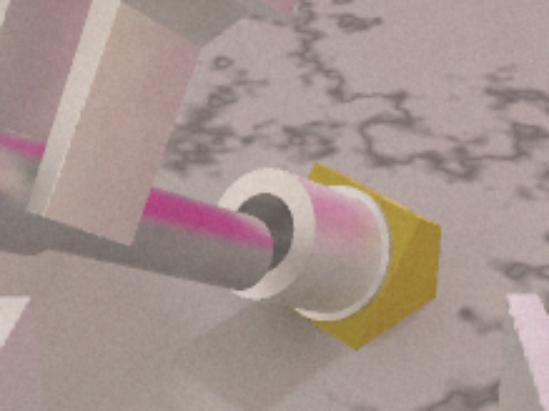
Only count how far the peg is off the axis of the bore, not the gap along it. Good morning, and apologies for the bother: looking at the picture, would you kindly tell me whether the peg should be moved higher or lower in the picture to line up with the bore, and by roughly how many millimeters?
Higher, by 5.6 mm

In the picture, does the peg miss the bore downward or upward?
It misses downward in the picture.

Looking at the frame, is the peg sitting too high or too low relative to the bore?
Too low

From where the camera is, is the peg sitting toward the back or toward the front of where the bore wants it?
front

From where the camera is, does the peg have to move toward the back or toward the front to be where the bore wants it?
back

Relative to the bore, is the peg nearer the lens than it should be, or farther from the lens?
Nearer
